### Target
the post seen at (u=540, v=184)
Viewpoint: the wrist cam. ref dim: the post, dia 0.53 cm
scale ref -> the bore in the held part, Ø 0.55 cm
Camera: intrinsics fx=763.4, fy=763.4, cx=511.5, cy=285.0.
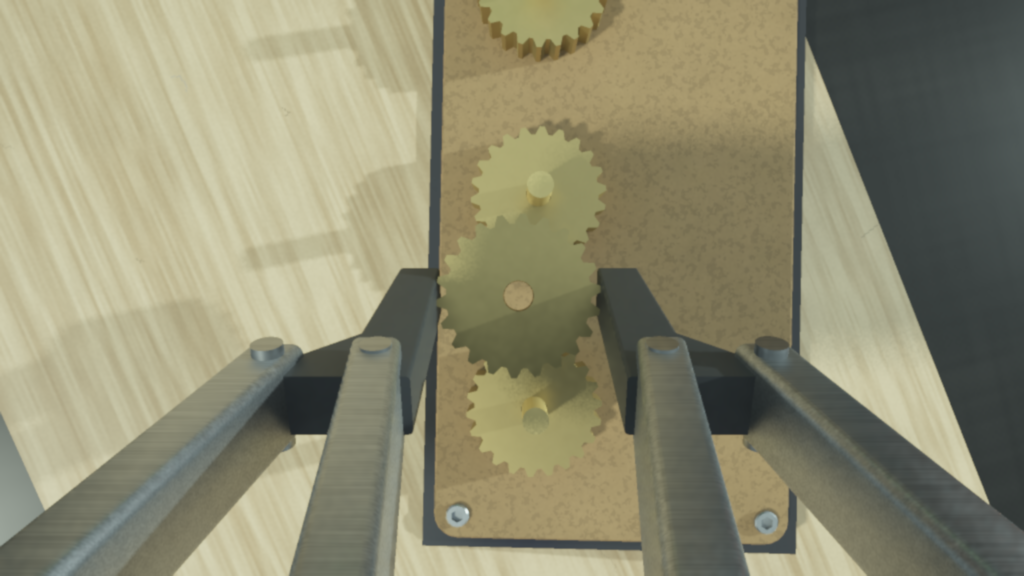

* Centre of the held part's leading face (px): [518, 295]
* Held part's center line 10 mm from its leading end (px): [518, 295]
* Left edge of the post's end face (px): [527, 184]
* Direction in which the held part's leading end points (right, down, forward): [0.01, 0.01, 1.00]
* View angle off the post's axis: 8 deg

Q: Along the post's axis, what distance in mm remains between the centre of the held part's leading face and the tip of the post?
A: Can't tell exactly when looking along the axis: probably 0 to 12 mm. A side view would help.
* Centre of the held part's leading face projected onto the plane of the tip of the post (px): [518, 295]
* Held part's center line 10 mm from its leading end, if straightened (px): [518, 295]

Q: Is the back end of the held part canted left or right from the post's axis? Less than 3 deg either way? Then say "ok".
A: ok

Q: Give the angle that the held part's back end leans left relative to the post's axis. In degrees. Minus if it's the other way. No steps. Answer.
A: 0

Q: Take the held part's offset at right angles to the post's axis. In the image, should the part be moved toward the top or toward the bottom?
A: Top

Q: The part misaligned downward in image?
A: Yes
